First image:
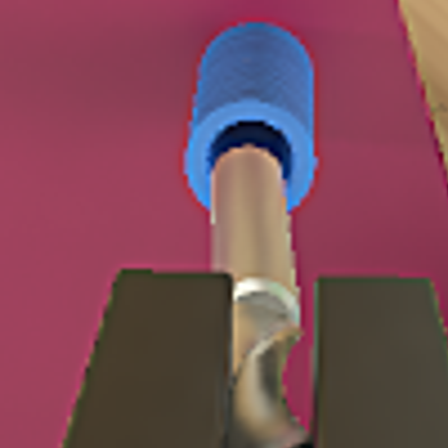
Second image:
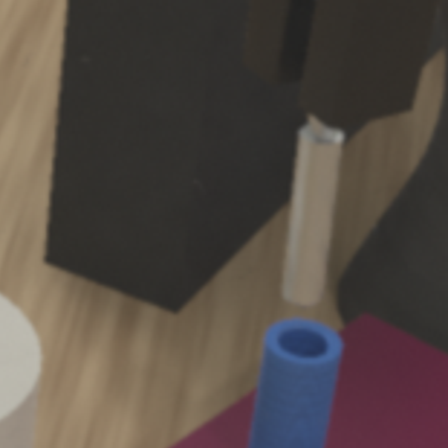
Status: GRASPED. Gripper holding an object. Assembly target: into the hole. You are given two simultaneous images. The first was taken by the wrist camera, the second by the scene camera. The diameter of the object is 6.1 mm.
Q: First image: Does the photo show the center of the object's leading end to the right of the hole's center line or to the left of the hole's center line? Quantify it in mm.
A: 0.2 mm left
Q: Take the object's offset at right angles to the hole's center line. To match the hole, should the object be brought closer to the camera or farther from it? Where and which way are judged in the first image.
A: Farther
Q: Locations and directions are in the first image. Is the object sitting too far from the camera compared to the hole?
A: No
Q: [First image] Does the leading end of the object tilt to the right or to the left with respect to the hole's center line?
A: Left
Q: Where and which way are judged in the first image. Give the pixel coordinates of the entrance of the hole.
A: [250, 162]
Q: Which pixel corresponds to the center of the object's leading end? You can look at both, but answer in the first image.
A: [246, 178]
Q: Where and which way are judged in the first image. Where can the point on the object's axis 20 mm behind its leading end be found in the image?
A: [254, 277]
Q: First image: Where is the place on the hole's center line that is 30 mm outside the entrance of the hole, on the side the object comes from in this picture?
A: [240, 310]
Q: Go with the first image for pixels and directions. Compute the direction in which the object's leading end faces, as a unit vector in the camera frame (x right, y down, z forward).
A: [-0.04, -0.21, 0.98]
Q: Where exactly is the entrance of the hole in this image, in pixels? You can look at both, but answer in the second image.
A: [303, 341]
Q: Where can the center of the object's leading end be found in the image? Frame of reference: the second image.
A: [301, 297]
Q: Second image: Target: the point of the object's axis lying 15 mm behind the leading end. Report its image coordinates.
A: [312, 208]
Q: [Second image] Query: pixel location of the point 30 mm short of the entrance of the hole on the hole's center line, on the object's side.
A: [332, 168]
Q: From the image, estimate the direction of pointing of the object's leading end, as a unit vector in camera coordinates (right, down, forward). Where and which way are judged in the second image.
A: [-0.02, 0.84, 0.54]
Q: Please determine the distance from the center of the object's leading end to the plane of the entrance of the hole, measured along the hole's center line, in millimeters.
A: 8.5
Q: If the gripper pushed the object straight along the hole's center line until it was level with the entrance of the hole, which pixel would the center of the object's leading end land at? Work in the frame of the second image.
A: [294, 344]
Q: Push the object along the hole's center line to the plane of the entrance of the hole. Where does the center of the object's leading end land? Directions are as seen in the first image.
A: [249, 142]
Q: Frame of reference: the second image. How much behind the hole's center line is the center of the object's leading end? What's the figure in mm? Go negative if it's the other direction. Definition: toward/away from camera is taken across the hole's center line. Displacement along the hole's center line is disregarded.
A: -1.3
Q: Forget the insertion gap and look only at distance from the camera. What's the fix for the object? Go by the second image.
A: Move it away from the camera.
